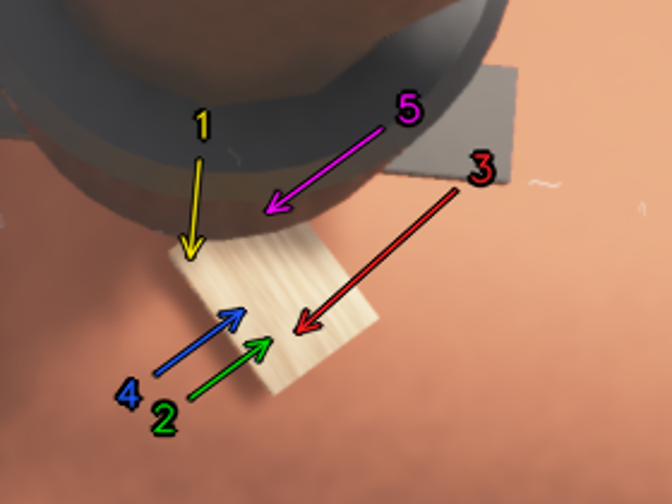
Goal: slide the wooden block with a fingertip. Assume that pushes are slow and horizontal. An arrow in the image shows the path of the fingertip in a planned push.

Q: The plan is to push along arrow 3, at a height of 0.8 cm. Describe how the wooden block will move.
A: It slides, and turns clockwise by about 45° (seen from above).
